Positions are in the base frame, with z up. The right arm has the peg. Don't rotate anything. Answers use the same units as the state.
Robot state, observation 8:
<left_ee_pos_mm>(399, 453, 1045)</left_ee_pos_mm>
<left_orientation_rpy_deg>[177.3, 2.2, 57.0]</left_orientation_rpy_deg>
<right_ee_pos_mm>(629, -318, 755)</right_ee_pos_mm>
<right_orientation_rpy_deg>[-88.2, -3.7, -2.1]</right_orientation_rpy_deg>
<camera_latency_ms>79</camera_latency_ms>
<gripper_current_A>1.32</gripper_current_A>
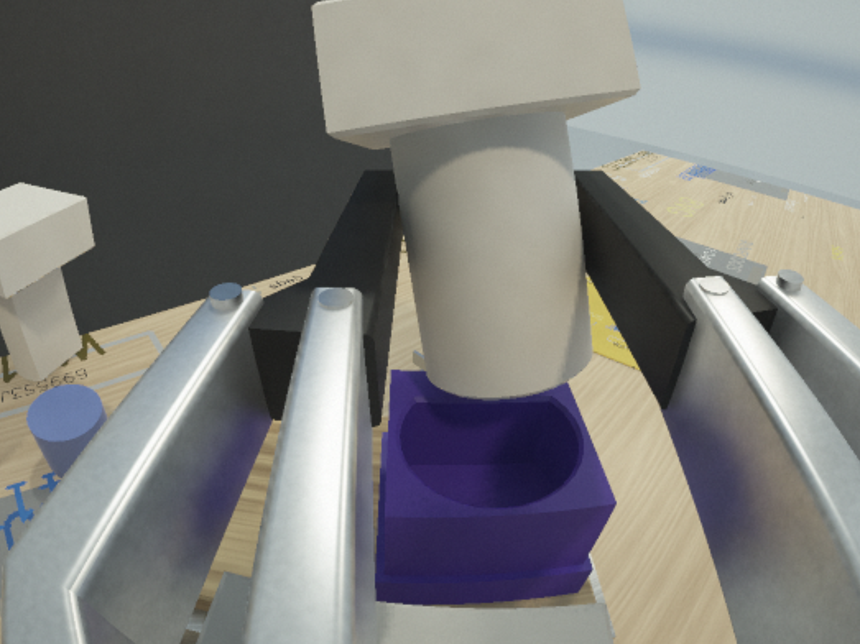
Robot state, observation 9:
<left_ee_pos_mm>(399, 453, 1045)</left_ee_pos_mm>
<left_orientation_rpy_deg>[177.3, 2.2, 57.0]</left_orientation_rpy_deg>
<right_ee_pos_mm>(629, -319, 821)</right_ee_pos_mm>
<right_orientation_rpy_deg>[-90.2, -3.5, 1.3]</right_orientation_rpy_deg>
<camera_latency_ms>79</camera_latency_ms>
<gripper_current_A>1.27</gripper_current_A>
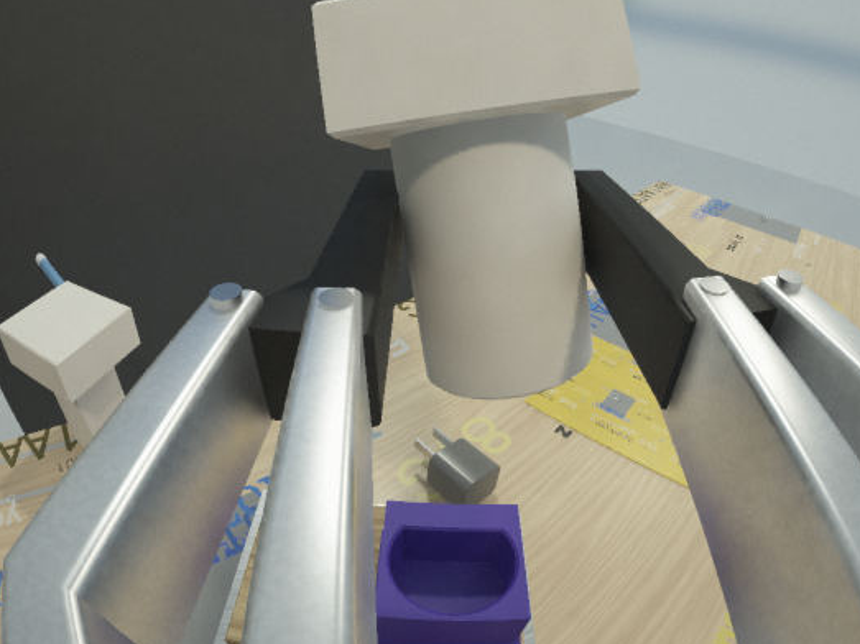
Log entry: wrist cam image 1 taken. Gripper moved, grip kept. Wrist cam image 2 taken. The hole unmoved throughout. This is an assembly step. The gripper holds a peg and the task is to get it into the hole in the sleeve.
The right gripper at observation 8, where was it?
(629, -318, 755)

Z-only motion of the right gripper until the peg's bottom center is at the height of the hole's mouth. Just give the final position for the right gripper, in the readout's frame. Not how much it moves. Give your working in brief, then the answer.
Now at (629, -319, 821)
Move by (0, 0, -76)
x: 629 + 0 = 629
y: -319 + 0 = -319
z: 821 - 76 = 745
So: (629, -319, 745)
